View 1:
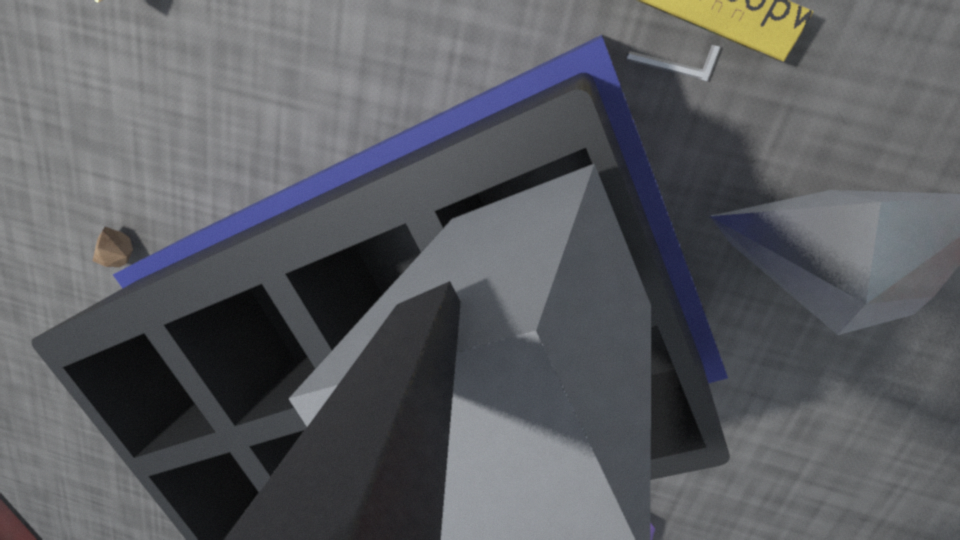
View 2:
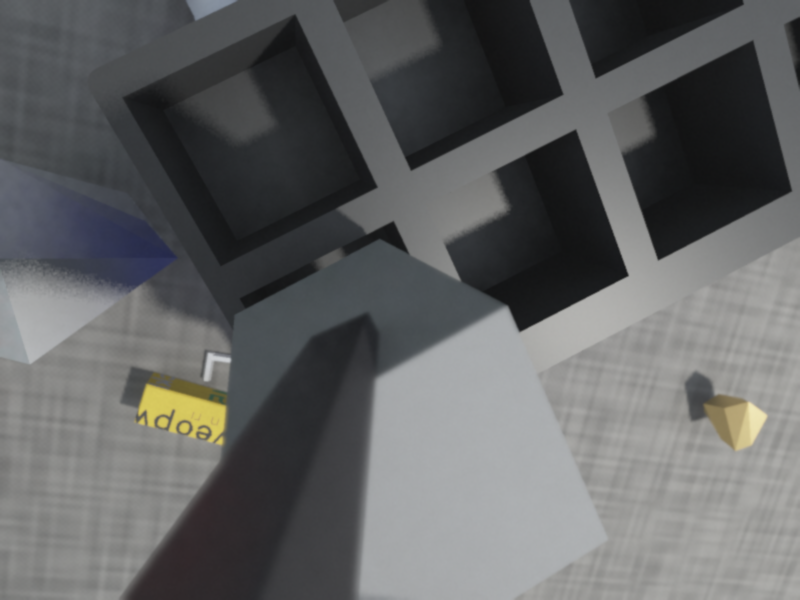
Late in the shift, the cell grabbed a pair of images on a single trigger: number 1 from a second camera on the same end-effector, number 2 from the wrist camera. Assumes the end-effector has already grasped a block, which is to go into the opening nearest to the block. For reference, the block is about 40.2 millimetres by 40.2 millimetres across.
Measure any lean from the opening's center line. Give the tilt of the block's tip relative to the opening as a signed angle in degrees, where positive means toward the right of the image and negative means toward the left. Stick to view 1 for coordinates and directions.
+4°

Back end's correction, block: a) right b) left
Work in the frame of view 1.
a

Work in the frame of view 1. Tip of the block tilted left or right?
Right

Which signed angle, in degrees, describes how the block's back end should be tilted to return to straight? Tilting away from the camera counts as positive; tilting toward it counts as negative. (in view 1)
-2°

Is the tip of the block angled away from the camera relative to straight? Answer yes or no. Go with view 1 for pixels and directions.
no

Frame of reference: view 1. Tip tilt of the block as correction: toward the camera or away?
As correction, the tip should be tilted 2° away from the camera.

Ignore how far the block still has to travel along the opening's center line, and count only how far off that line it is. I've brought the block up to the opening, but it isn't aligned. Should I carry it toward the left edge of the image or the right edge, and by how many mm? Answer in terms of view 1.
The left edge, 3.2 mm

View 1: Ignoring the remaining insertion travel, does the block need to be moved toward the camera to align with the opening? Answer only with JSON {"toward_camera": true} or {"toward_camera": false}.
{"toward_camera": false}
